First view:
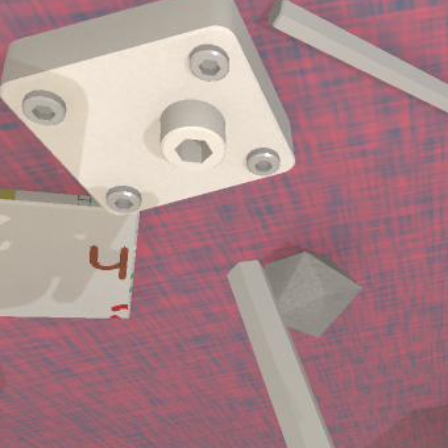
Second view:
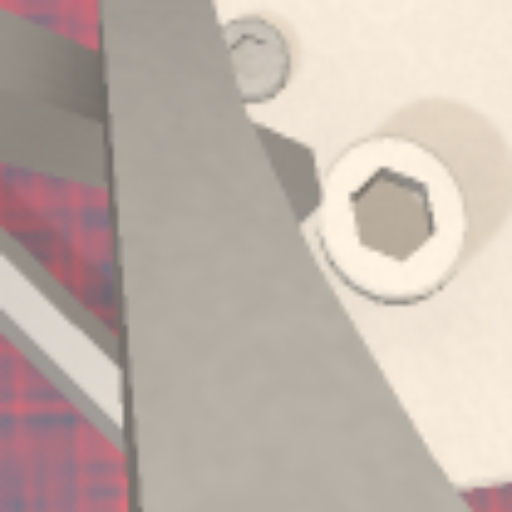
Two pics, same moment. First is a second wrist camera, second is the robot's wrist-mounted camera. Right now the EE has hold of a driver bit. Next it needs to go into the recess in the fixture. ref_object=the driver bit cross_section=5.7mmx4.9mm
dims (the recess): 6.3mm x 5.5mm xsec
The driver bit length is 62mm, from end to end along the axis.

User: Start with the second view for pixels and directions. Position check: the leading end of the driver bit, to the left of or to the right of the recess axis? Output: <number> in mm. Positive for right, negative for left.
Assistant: -7.4
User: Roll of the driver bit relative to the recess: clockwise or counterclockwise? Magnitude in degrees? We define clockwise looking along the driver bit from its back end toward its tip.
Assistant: Counterclockwise, 1°
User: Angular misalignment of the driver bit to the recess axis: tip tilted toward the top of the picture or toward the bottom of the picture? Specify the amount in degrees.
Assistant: Up, 1°
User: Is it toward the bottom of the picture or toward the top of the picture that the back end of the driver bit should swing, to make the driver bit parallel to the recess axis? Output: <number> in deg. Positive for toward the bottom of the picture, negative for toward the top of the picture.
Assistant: -1
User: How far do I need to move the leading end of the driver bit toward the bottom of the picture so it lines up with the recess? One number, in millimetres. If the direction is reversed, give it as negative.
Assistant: -0.9
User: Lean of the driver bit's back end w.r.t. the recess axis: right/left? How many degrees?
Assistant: Left, 13°
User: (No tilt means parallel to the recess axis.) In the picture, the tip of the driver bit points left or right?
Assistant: right
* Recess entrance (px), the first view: (193, 151)
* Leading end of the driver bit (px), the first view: (245, 270)
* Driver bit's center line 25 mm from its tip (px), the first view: (299, 414)
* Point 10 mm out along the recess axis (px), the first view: (194, 195)
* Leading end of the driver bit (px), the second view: (278, 183)
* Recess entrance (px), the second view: (392, 213)
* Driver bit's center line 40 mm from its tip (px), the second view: (20, 91)
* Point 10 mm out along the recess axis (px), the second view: (397, 197)
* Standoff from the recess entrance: 27.2 mm
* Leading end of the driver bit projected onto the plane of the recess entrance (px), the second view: (289, 229)
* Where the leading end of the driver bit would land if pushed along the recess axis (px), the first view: (236, 140)
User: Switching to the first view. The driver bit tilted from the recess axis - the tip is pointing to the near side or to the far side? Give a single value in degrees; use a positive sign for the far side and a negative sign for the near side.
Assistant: 4
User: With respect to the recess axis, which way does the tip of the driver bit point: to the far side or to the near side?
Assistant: Far side
